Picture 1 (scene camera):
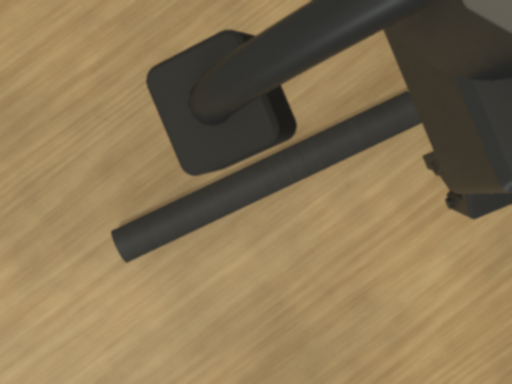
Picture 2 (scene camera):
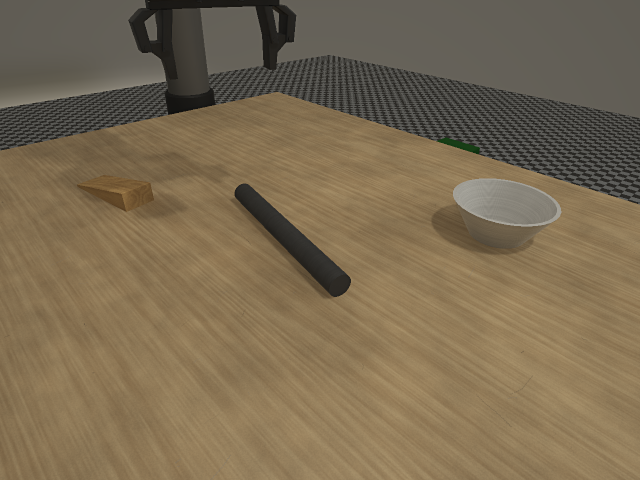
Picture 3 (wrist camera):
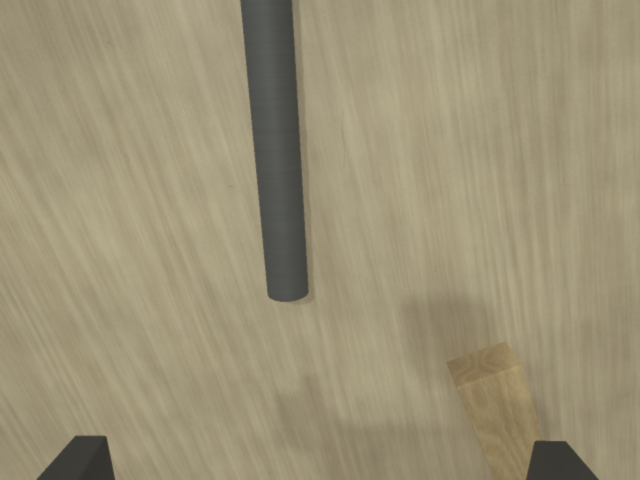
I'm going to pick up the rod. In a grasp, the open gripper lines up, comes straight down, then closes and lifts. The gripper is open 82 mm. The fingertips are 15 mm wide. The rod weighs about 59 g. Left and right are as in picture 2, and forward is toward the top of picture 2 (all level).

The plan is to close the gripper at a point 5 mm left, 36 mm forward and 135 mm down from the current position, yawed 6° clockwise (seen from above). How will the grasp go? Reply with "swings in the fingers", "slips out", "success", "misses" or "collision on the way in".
slips out
